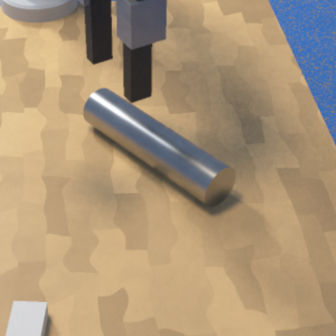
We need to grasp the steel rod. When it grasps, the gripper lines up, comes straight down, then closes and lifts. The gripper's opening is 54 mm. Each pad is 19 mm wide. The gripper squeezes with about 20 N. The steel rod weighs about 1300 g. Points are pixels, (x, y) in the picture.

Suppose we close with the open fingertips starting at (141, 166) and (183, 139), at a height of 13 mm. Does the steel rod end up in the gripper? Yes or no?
Yes
